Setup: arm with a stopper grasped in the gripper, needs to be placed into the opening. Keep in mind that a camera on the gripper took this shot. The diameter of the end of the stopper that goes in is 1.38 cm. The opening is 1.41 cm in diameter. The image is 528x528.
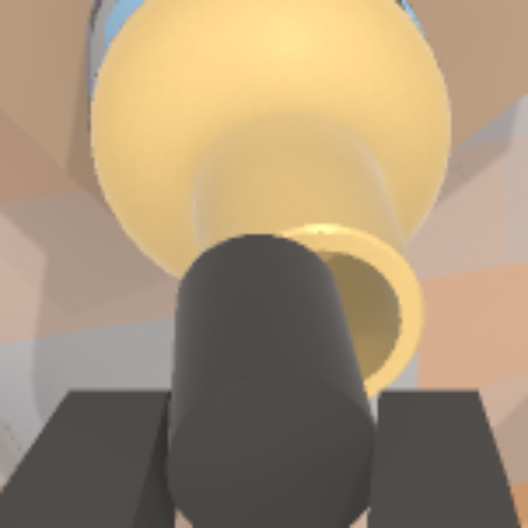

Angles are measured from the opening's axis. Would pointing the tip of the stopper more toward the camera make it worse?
No
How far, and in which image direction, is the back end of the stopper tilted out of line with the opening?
2° to the left
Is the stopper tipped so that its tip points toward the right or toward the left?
Its tip points toward the right.
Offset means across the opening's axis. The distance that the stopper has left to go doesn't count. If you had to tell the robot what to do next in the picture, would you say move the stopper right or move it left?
I'd say move it right.
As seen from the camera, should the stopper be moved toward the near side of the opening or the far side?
far
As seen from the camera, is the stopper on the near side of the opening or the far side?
near
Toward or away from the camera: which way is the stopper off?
Toward the camera
